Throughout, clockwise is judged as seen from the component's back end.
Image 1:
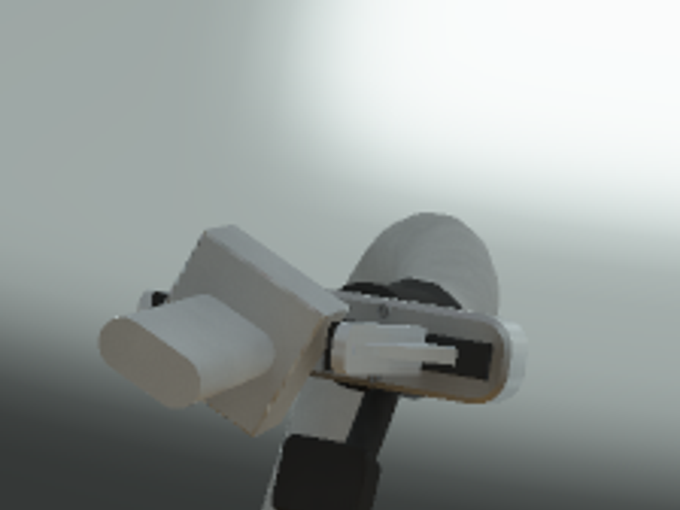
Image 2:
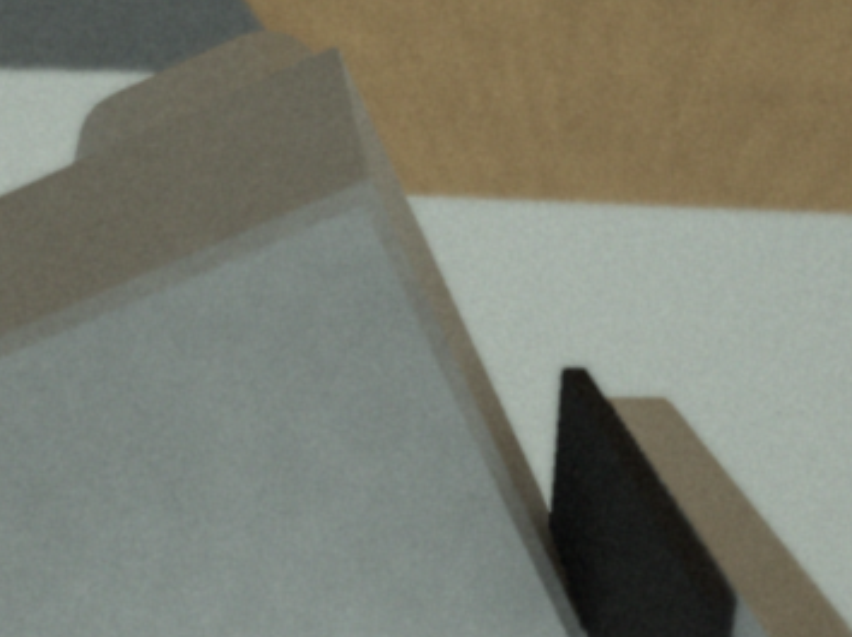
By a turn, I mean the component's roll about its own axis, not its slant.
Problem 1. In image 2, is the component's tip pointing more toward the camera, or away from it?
Away

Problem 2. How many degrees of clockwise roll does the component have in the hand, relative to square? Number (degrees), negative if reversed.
-26

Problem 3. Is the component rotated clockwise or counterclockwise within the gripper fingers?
Counterclockwise
